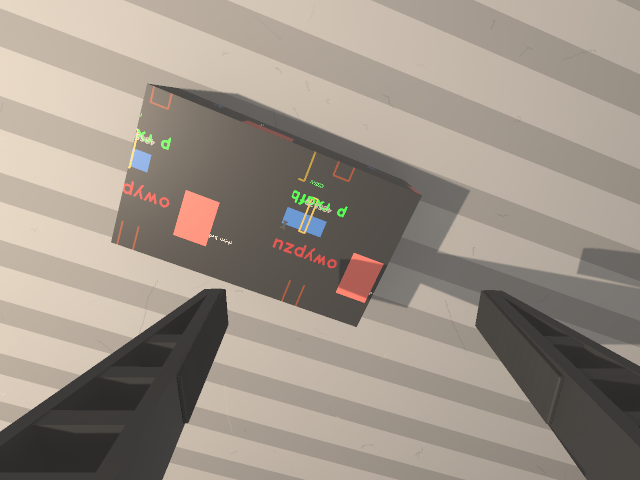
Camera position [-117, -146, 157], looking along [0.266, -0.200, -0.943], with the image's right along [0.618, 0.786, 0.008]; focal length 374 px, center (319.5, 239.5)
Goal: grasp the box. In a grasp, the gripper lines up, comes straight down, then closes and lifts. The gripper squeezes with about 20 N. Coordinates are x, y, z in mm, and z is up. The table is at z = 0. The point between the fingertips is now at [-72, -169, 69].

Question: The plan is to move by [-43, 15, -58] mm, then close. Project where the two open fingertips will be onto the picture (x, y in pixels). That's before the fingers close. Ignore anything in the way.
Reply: [213, 129] and [392, 131]

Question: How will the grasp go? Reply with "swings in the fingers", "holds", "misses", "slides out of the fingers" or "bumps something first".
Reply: bumps something first

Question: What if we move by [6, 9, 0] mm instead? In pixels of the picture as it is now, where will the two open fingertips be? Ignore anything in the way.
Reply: [267, 302] and [517, 304]

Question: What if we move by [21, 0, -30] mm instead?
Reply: [287, 306] and [473, 307]

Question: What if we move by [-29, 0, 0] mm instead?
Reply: [146, 224] and [418, 226]

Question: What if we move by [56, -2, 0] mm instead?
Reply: [347, 435] and [563, 436]

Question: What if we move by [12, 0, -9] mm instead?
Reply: [262, 319] and [485, 321]

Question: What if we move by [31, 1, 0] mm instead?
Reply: [304, 378] and [535, 378]
